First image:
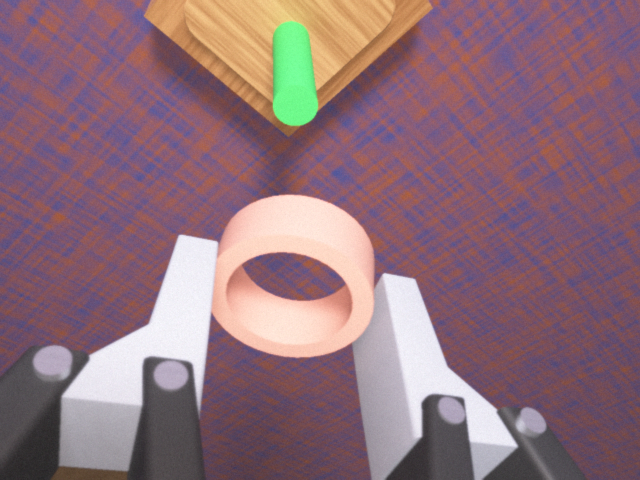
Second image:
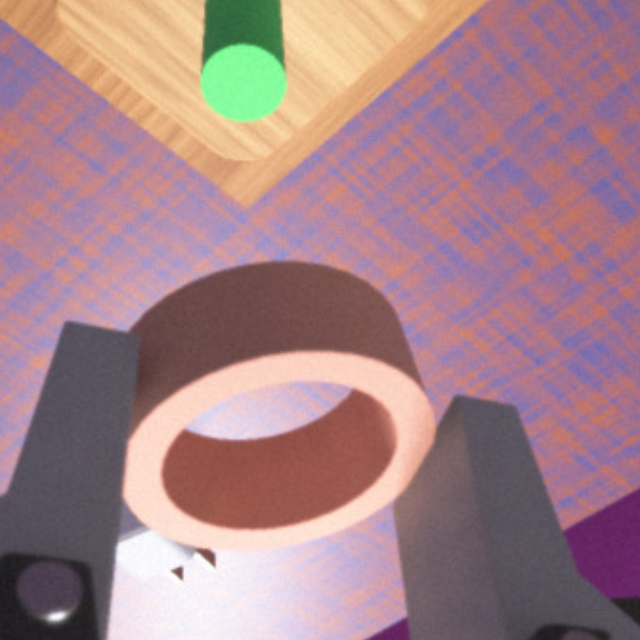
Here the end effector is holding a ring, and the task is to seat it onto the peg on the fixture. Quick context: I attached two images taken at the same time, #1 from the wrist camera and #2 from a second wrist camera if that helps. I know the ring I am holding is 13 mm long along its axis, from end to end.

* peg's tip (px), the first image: [295, 105]
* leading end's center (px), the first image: [297, 258]
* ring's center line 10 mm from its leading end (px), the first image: [290, 290]
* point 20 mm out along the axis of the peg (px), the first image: [297, 141]
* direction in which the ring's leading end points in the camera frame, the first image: [0.09, -0.61, 0.79]
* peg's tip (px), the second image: [243, 84]
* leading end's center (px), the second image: [260, 368]
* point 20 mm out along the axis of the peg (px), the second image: [243, 153]
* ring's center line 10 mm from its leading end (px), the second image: [276, 437]
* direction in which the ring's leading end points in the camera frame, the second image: [-0.22, -0.71, 0.67]
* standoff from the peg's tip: 65.4 mm
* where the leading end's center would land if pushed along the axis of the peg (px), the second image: [254, 80]
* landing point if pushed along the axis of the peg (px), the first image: [289, 108]

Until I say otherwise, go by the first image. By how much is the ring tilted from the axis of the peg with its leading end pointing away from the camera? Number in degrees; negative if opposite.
+5

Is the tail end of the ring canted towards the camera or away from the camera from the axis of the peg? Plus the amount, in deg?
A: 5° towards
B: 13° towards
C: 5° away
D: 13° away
A

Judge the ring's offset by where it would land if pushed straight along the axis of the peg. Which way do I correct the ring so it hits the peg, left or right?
right

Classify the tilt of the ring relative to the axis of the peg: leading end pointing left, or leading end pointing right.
right

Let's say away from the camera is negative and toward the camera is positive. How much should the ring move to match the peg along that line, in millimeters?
+0.7 mm

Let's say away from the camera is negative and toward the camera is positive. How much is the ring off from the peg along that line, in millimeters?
-0.7 mm
